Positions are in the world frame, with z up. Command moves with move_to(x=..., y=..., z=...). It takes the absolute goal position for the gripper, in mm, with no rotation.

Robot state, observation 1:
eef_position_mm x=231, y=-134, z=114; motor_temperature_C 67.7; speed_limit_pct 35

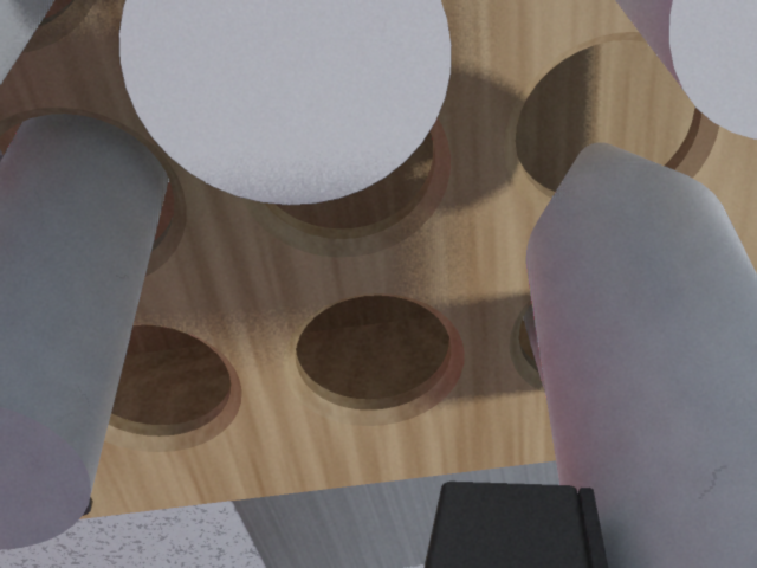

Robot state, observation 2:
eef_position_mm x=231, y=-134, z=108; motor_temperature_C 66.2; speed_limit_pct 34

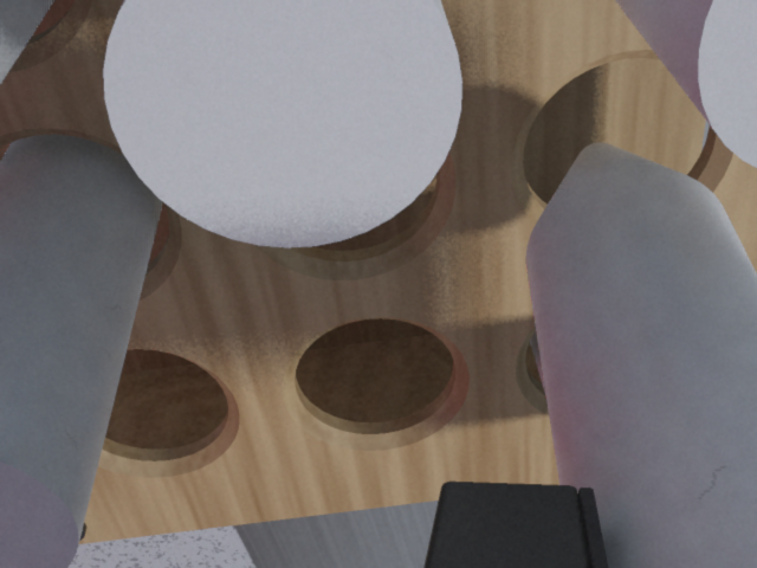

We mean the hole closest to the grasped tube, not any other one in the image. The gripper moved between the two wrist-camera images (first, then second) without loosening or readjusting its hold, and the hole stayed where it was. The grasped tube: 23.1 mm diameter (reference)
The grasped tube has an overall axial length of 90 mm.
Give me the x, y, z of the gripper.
x=231, y=-134, z=108

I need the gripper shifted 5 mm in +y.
move_to(x=231, y=-129, z=108)
